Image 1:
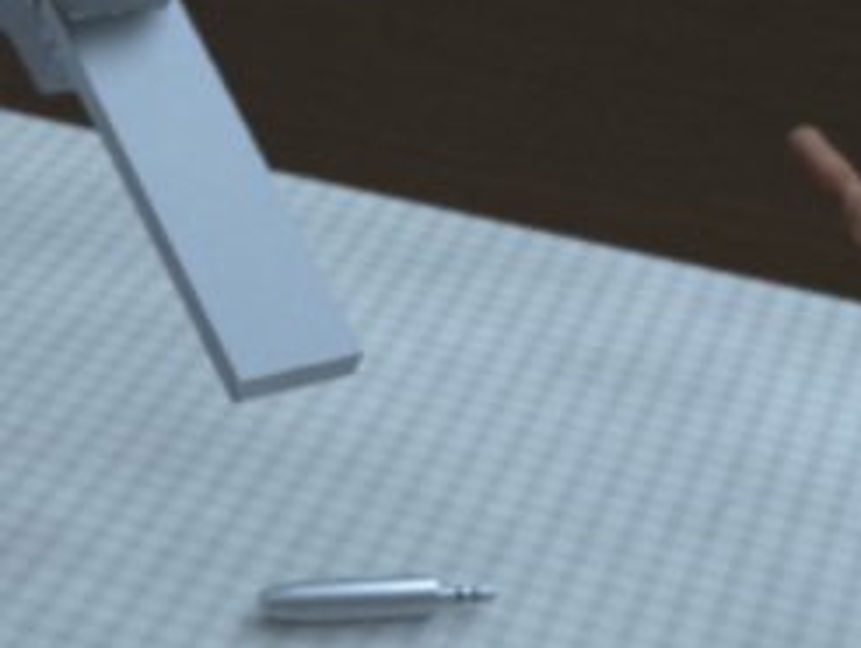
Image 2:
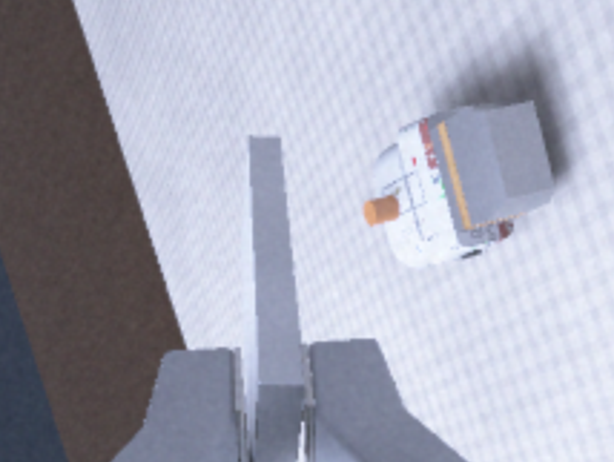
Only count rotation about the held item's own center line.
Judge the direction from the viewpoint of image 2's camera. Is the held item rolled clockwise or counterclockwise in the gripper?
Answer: Clockwise
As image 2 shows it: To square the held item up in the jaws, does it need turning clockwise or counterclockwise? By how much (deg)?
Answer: Counterclockwise, 7 degrees
